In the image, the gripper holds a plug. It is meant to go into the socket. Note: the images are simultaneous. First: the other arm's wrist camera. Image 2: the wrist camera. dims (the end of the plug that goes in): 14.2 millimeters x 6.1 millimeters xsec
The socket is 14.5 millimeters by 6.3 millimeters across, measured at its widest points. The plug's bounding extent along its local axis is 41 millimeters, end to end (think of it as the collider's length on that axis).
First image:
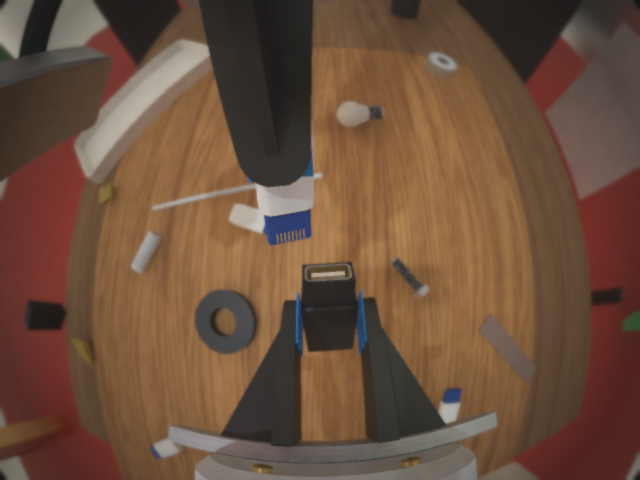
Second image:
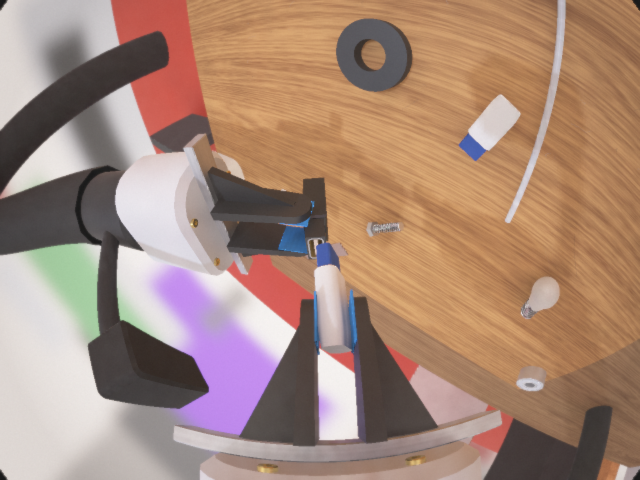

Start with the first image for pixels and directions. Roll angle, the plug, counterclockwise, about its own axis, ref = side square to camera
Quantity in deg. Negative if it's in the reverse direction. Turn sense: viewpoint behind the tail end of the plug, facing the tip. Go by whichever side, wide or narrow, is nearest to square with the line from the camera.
11
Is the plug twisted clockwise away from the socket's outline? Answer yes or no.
No
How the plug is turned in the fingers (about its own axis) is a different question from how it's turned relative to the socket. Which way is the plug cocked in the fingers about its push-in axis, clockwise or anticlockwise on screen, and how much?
anticlockwise, 18°
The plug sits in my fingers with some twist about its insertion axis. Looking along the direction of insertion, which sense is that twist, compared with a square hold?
Counterclockwise
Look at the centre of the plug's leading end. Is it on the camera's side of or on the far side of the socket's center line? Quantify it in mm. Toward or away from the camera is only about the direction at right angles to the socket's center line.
Far side, 6.1 mm
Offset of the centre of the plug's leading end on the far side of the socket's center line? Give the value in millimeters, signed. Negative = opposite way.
6.1
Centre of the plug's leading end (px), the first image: [289, 237]
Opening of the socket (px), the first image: [328, 272]
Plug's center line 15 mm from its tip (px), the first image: [285, 195]
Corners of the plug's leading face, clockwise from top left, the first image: [266, 236], [307, 228], [312, 237], [269, 246]
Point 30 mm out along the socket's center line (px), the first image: [325, 190]
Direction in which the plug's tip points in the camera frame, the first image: [0.00, 0.82, 0.57]
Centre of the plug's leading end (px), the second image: [327, 252]
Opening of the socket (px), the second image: [316, 248]
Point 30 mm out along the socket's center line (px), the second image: [317, 304]
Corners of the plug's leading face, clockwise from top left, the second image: [314, 245], [329, 241], [339, 258], [326, 262]
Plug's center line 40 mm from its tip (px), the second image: [336, 346]
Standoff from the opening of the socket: 11.7 mm
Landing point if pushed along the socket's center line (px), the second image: [326, 231]
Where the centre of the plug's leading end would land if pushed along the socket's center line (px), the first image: [292, 263]
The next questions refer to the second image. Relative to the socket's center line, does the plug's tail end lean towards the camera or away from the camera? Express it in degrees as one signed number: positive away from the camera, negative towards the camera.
2
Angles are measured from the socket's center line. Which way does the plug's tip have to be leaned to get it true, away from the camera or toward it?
Away
